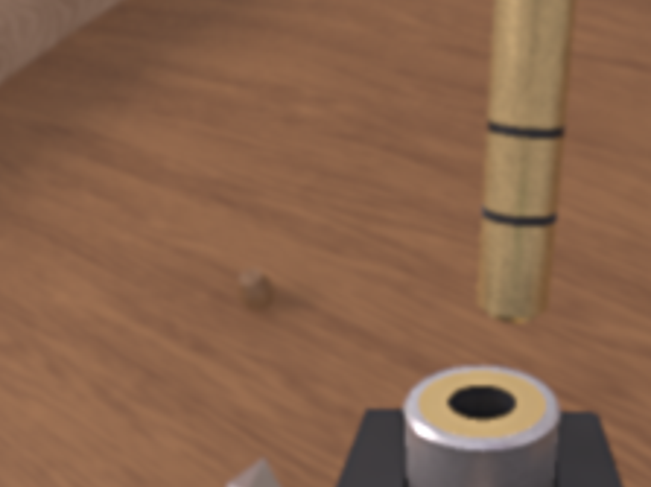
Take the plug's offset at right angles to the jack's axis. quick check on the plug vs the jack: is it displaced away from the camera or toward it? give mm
toward the camera, 2 mm
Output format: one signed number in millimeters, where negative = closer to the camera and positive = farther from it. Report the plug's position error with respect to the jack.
-2
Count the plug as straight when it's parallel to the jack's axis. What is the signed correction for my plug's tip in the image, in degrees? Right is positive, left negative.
2.5°
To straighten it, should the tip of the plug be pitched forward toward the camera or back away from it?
The tip should be pitched back away from the camera.
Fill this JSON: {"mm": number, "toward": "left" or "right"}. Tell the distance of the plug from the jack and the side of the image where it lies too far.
{"mm": 3, "toward": "right"}
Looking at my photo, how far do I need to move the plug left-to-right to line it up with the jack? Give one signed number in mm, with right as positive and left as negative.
-3 mm
